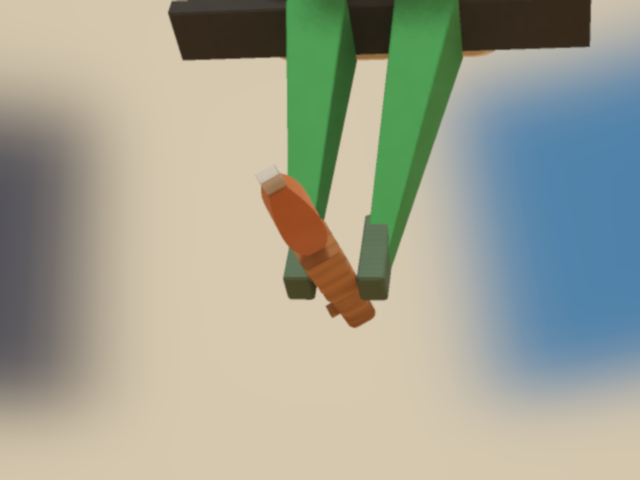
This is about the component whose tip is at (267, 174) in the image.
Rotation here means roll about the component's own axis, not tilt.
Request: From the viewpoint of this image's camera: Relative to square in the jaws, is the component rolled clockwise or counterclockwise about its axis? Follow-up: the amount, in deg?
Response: Counterclockwise, 31°
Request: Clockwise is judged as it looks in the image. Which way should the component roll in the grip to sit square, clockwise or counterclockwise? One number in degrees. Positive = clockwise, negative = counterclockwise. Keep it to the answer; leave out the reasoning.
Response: 31
